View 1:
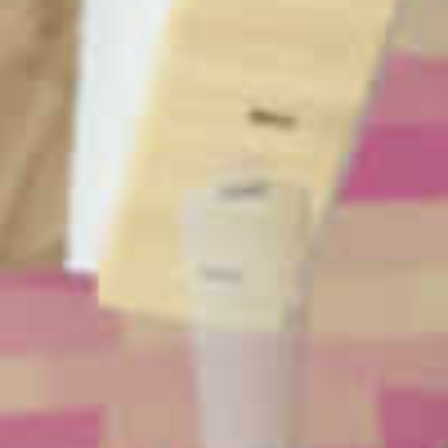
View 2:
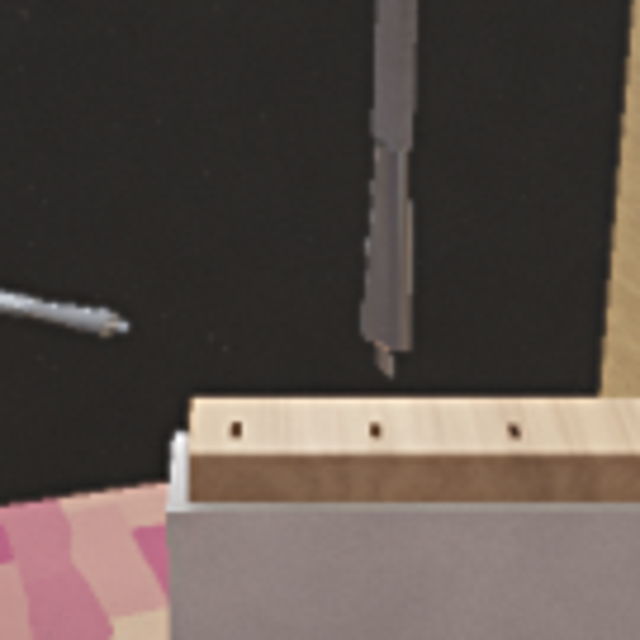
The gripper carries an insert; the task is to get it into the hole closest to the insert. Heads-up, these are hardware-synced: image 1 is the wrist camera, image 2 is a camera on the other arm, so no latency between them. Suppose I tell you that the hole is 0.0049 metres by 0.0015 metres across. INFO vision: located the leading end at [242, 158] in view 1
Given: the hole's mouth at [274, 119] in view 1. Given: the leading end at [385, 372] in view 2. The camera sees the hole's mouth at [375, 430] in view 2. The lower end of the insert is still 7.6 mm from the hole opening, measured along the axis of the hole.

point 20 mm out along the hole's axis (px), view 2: [379, 301]
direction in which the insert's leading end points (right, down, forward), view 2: [-0.02, 0.91, 0.41]
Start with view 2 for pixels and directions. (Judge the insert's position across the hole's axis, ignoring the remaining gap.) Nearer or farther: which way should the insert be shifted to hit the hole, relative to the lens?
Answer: Nearer
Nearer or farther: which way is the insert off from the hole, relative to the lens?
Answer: Farther
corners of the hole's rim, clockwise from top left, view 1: [250, 108], [303, 117], [298, 130], [246, 121]
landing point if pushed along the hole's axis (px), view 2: [383, 419]
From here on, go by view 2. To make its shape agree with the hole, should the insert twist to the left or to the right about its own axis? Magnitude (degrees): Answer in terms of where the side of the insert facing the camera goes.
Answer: Can't tell exactly from this view: somewhere between 37° left and 9° left. A closer look or another angle would help.
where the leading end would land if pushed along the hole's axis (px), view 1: [240, 102]
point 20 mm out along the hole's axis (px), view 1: [283, 276]
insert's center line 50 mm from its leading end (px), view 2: [395, 28]
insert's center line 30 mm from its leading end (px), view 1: [252, 423]
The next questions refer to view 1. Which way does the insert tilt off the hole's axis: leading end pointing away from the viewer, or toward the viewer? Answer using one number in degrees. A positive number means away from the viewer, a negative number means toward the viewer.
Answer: 0
